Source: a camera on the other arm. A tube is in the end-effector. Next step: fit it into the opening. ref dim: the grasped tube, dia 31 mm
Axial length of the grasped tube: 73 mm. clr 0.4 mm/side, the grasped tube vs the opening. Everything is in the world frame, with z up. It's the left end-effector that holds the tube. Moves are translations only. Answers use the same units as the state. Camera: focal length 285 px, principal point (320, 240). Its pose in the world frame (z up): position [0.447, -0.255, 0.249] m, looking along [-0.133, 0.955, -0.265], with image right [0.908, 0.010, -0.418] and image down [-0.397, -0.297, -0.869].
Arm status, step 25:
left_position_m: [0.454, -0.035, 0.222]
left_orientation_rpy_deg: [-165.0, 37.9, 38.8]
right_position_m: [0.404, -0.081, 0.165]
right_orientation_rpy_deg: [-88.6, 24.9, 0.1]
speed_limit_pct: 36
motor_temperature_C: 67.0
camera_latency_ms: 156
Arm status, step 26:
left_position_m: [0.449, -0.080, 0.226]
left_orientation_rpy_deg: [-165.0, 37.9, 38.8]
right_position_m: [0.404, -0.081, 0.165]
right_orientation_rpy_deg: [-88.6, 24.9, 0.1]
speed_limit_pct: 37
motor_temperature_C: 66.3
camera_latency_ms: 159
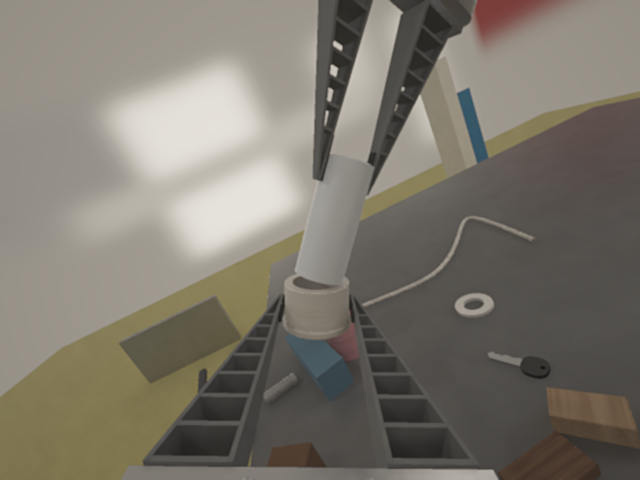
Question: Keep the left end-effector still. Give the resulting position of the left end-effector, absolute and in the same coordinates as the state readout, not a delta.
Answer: [0.449, -0.080, 0.226]
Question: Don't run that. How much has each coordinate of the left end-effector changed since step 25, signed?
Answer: [-0.005, -0.045, 0.004]
